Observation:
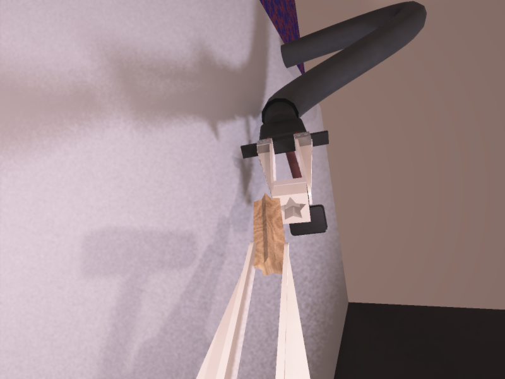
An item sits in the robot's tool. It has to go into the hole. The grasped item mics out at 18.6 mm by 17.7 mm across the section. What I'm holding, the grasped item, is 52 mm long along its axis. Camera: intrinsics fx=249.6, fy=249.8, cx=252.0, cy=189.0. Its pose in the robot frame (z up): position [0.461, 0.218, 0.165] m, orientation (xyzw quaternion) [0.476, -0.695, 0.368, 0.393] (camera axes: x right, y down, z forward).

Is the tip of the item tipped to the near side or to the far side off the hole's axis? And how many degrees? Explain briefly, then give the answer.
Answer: If it were straight, the item would be seen about 35° from end-on
It's seen about 42° from end-on
Its tail end leans 42 - 35 = 7° to the far side, so its tip points to the near side
So: Near side, 7°

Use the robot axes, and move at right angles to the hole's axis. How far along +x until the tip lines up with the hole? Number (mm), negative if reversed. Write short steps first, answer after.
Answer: Move right ≈ 18.0 mm, along [-0.26, -0.26, 0.93]
Move to the far side ≈ 8.8 mm, along [-0.92, -0.23, -0.32]
x: 18.0 × -0.26 + 8.8 × -0.92 = -12.8 mm
So: -12.8

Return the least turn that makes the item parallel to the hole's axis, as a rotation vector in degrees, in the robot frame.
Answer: [-4, 1, -9]

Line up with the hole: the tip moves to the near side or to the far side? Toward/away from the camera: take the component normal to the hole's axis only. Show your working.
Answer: Tip at (267, 203), hole at (292, 209)
Gap along the axis ≈ 6.3 mm
Pushed straight in, it lands at (267, 198)
Its miss has a component of 9.9 px to the near side
Scale that way ≈ 1.12 px/mm
Offset = 9.9 / 1.12 = 8.8 mm
So: Far side

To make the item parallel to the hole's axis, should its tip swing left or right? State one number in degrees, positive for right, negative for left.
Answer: 6

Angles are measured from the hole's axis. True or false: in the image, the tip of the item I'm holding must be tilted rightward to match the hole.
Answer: True
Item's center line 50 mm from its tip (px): (270, 263)
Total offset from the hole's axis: 20.1 mm
